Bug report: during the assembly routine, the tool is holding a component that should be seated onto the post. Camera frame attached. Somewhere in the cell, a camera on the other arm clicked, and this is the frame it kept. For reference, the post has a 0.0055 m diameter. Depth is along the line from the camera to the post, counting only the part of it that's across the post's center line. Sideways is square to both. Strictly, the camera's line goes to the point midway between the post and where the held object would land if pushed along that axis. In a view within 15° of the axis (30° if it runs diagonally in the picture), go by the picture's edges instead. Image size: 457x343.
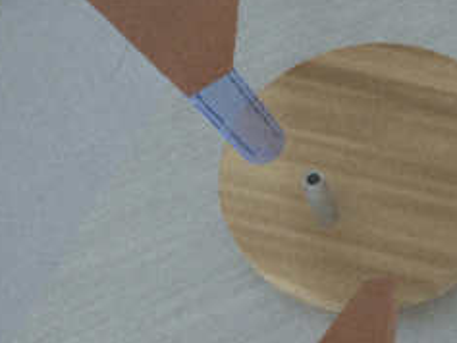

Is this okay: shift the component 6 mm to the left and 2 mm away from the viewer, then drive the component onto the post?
Not yet. That move goes the wrong way. Swing the component's top 9 deg to the right and 5 deg away from the viewer, pivoting on its bottom. Move the component 6 mm to the right and 2 mm away from the viewer. Then guide it straight on.

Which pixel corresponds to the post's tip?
(313, 179)

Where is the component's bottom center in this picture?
(263, 143)

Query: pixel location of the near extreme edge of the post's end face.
(316, 187)

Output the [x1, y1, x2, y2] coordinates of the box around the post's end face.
[302, 170, 323, 188]

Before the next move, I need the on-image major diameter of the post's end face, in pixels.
21

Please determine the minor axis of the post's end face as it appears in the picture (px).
18

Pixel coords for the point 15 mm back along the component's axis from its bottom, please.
(230, 105)

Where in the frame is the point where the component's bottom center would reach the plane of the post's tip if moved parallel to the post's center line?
(287, 197)
